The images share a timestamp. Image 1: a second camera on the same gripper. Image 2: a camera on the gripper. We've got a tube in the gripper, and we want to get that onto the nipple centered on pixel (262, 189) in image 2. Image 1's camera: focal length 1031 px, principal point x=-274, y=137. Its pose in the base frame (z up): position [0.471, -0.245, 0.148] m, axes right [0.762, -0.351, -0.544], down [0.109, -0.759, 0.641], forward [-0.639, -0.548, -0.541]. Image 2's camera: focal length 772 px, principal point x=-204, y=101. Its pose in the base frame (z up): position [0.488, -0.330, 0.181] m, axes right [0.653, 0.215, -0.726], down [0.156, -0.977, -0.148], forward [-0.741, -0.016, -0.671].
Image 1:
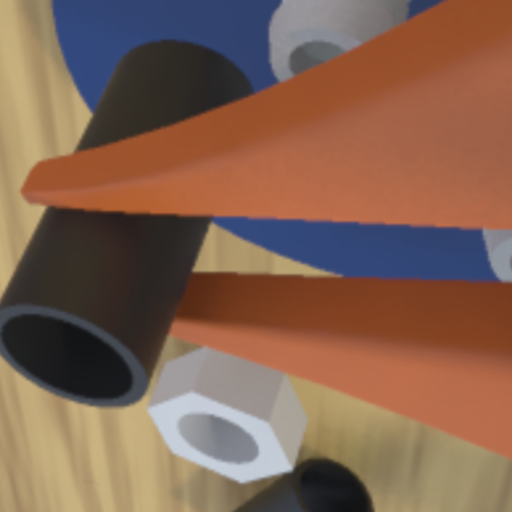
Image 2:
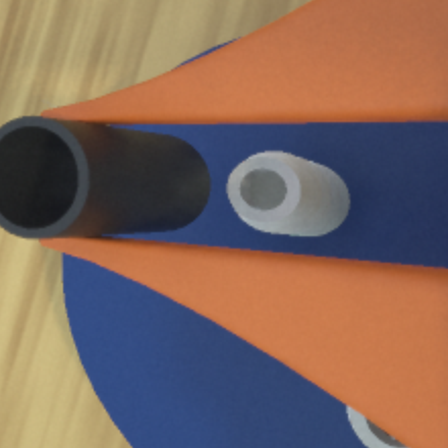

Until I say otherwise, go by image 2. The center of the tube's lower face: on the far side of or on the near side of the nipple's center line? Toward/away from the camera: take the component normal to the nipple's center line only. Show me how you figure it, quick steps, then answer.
Image 2: leading end at x=159, y=182, nipple at x=262, y=189
Image 1: leading end at x=182, y=90, nipple at x=320, y=64
Let g be the gap along the axis, d the offset away from image 2's camera, and s the offset downward in image 2
s ≈ 2.4 mm
In image 2 it looks 15.2 mm out along the axis: 0.28 g + 0.96 d - 0.03 s = 15.2
In image 1 it looks 7.4 mm out along the axis: 0.63 g + 0.24 d + 0.74 s = 7.4
Solving: g = 3.2 mm, d = 15.0 mm
Answer: far side
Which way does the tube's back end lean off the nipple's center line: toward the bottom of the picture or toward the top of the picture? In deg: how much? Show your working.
Leading end at x=159, y=182
30 mm back along its center line: x=75, y=178
If it were straight, that would be at x=76, y=166
The difference has a component of 12.3 px toward the bottom of the picture
At about 6.72 px/mm, that's 12.3 / 6.72 = 1.8 mm
Its back end leans asin(1.8 / 30) = 3° that way, so its leading end points toward the top of the picture
Answer: down, 3°
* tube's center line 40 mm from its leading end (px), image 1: x=73, y=338
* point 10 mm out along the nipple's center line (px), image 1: x=300, y=118
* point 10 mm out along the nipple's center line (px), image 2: x=242, y=184
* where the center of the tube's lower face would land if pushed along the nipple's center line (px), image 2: x=167, y=183
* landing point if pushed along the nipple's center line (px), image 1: x=190, y=73
